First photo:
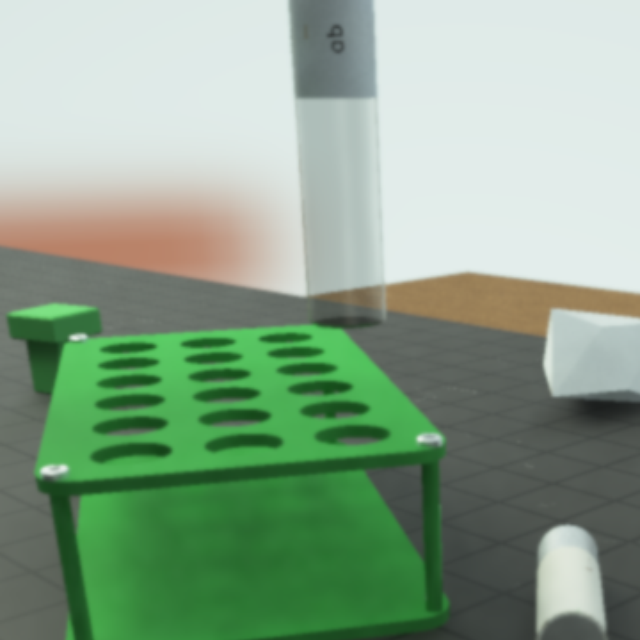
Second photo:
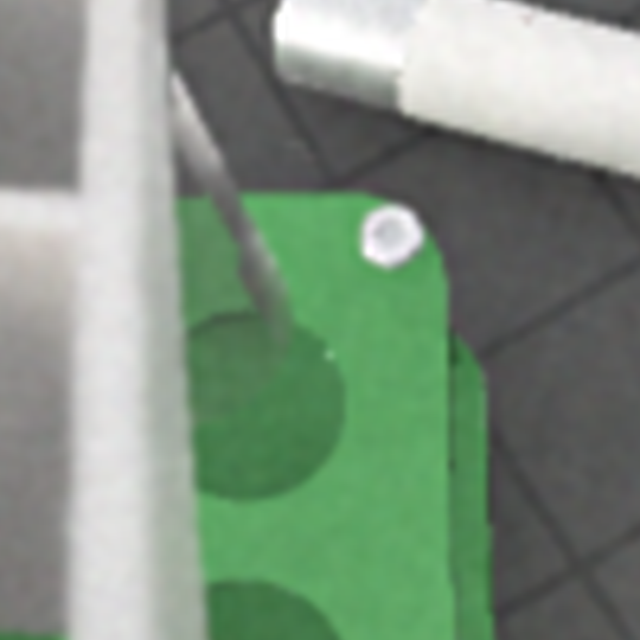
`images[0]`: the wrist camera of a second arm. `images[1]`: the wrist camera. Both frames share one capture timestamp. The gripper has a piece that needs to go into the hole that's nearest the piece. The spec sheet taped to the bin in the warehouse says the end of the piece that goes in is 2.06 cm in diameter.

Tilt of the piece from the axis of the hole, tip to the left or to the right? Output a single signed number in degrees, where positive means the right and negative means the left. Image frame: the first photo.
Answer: -0.3
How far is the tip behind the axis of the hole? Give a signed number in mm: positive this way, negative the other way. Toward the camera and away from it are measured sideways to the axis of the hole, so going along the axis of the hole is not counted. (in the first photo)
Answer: 0.0
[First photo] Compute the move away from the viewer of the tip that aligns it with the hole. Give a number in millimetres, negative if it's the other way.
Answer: 0.0
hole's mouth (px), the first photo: (352,434)
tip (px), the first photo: (347,322)
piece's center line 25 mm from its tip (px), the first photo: (342,223)
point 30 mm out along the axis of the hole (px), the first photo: (346,325)
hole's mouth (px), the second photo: (245,404)
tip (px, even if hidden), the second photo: (186,322)
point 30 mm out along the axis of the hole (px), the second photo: (187,328)
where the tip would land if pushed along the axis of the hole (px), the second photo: (245,400)
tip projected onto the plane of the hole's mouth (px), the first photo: (353,434)
